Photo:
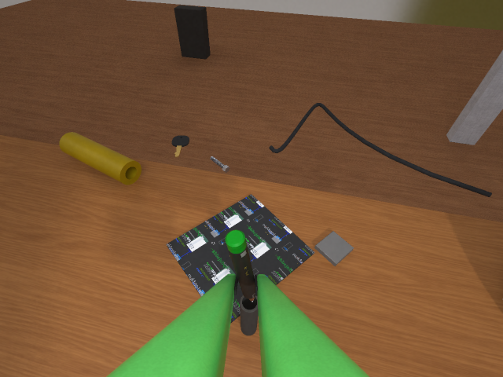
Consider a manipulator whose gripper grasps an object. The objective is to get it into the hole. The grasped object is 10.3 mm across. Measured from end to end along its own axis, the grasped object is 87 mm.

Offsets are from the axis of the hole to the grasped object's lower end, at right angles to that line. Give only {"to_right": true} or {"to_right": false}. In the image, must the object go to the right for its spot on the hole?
{"to_right": false}
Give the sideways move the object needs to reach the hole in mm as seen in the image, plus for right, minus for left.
-2 mm
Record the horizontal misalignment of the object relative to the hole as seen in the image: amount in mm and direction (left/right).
2 mm right
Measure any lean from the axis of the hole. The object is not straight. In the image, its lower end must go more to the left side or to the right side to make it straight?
left
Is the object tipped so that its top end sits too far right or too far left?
left
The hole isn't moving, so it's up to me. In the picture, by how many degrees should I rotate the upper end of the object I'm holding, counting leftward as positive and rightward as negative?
-7°
